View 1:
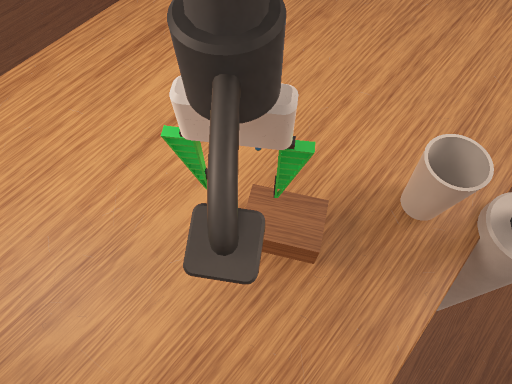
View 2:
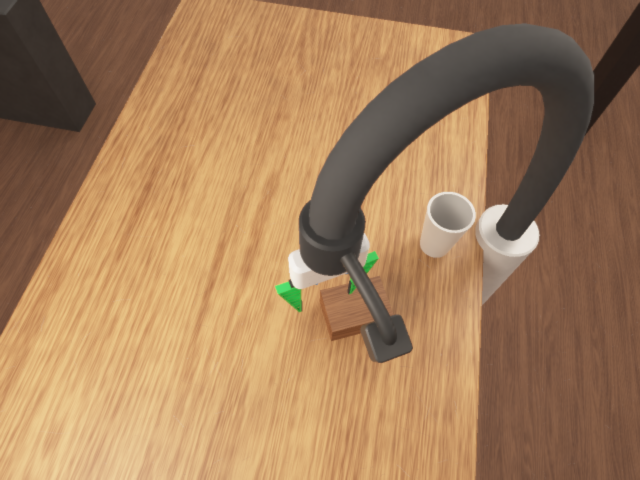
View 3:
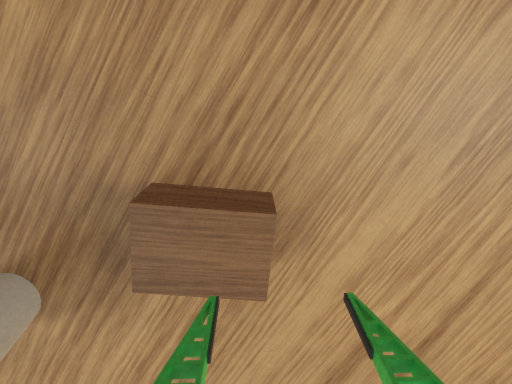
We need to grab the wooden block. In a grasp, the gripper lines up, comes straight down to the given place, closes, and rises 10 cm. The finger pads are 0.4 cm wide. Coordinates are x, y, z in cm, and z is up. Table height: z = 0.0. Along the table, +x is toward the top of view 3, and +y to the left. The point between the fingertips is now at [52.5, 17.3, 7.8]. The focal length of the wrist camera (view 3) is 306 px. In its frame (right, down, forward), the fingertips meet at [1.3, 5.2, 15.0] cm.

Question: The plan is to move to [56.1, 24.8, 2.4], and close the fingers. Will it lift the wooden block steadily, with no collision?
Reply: No
